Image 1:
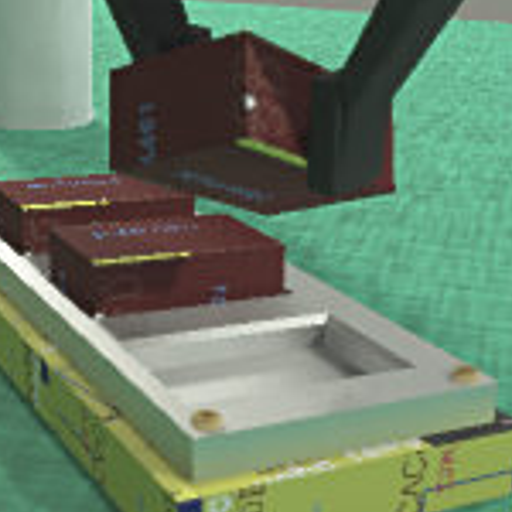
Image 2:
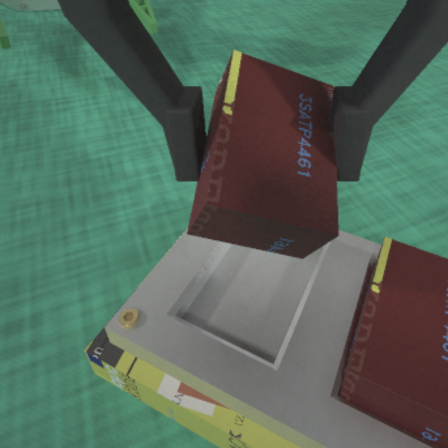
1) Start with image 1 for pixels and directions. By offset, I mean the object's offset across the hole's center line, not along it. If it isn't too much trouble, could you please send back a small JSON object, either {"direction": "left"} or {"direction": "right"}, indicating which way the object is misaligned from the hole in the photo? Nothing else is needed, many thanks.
{"direction": "left"}
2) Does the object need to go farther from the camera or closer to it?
Farther from the camera, by 9 mm.
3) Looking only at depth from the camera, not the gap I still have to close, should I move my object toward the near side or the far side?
Toward the far side.
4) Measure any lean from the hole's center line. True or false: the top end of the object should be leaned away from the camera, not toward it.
False
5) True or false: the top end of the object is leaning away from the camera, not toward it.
True
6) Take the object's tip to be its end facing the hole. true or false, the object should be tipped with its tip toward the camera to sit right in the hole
false
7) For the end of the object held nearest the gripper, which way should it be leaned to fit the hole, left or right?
right
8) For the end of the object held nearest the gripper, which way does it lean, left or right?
left
